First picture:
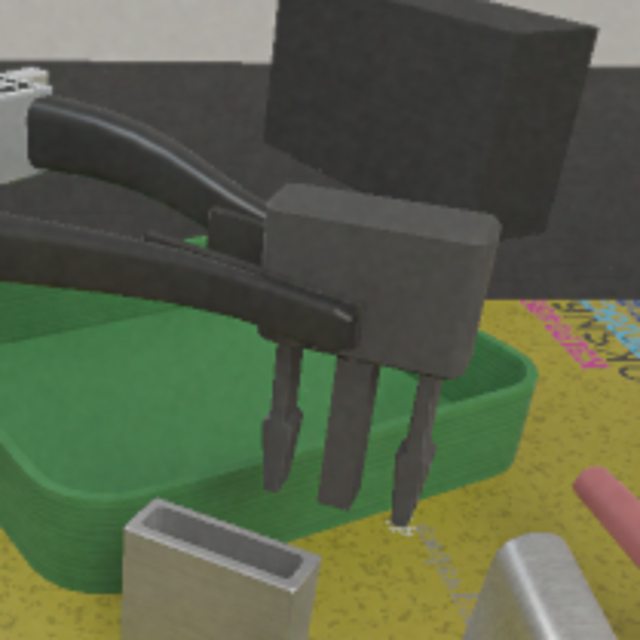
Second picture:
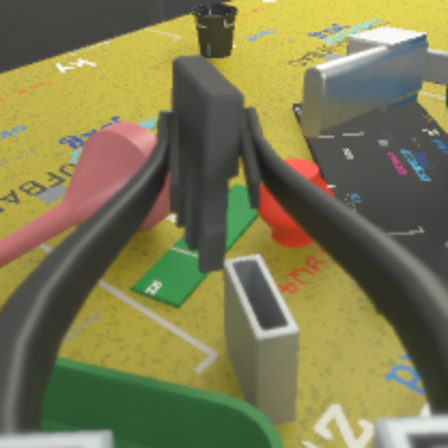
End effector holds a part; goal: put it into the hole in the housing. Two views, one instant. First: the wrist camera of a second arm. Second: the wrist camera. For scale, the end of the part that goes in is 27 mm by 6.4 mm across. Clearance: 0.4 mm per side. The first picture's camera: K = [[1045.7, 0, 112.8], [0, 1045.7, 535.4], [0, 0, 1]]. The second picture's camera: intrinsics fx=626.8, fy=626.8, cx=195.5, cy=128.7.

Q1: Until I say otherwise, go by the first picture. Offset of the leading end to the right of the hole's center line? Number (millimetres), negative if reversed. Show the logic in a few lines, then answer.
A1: Leading end at (338, 498), hole at (221, 540)
Gap along the axis ≈ 7.0 mm
Pushed straight in, it lands at (332, 532)
Its miss has a component of 109.0 px to the right
Scale that way ≈ 6.03 px/mm
Offset = 109.0 / 6.03 = 18.1 mm
=> 18.1
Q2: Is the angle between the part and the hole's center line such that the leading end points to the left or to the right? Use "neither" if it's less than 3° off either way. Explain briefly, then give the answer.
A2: Leading end at (338, 498)
30 mm back along its center line: (362, 335)
If it were straight, that would be at (368, 329)
The difference has a component of 5.2 px to the left
At about 6.92 px/mm, that's 5.2 / 6.92 = 0.8 mm
Its tail end leans asin(0.8 / 30) = 2° that way, so its leading end points to the right
=> neither
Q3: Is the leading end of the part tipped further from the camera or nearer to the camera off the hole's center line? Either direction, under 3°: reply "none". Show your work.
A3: If it were straight, the part would be seen about 58° from end-on
It's seen about 53° from end-on
Its tail end leans 58 - 53 = 5° nearer to the camera, so its leading end points further from the camera
=> further
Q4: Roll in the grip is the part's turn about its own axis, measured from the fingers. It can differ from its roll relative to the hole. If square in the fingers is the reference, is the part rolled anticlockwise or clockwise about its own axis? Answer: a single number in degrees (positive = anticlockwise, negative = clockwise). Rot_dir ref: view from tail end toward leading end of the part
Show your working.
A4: Across its leading end, its midline runs from (268, 479) to (411, 517)
Square in the fingers, that would run from (278, 469) to (403, 528)
So it's rolled about 16° anticlockwise
=> 16
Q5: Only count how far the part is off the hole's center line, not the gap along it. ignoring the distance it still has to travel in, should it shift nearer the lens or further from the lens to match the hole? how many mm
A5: nearer the lens, 6.8 mm
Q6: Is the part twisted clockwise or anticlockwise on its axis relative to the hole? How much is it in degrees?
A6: 5° anticlockwise
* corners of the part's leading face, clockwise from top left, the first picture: (275, 469), (416, 506), (406, 529), (262, 489)
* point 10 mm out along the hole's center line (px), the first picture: (226, 490)
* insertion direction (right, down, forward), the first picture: [-0.02, 0.81, 0.58]
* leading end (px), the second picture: (198, 245)
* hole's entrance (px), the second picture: (258, 292)
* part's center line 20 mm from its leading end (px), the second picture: (201, 180)
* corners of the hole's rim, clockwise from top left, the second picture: (231, 262), (255, 258), (290, 326), (261, 331)
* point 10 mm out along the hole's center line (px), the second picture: (258, 260)
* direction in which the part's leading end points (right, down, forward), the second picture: [-0.04, 0.91, 0.41]
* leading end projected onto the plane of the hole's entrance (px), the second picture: (198, 266)
